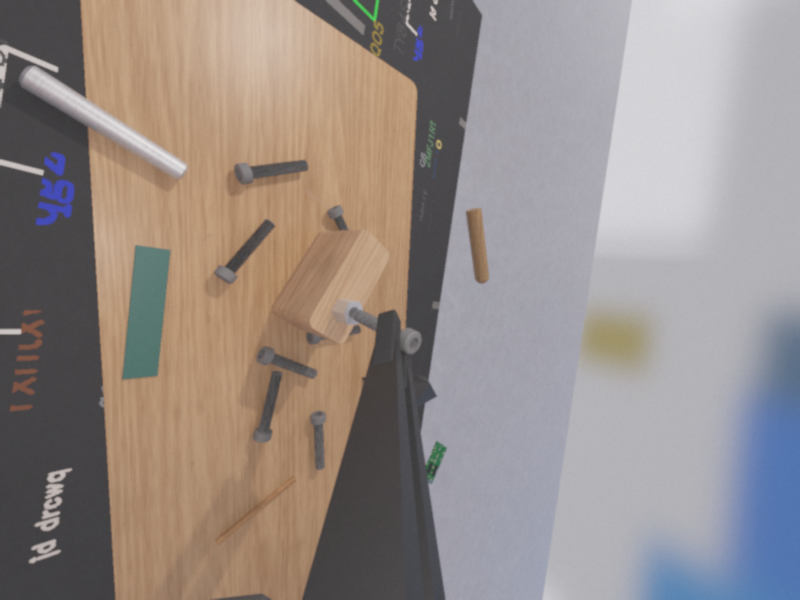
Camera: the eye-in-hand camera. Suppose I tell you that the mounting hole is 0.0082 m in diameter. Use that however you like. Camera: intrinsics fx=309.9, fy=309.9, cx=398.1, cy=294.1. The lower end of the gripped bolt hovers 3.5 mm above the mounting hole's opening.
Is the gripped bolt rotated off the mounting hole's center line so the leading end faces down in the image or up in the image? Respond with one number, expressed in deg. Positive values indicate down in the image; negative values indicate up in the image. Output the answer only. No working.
-9
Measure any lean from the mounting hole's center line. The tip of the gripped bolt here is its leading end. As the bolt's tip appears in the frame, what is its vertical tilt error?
Tip tilted up
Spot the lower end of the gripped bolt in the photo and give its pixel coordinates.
[358, 315]
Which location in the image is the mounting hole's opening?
[354, 313]
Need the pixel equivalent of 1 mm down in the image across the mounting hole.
1.6
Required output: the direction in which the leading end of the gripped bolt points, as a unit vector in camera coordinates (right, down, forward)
[-0.68, -0.25, 0.69]
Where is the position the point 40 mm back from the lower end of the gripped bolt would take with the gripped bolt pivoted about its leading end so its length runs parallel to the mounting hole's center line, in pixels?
[406, 326]
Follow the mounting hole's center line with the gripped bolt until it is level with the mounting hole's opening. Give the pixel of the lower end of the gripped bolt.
[354, 314]
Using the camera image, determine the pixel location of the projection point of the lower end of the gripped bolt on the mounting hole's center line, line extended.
[357, 314]
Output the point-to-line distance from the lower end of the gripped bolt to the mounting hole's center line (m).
0.001 m
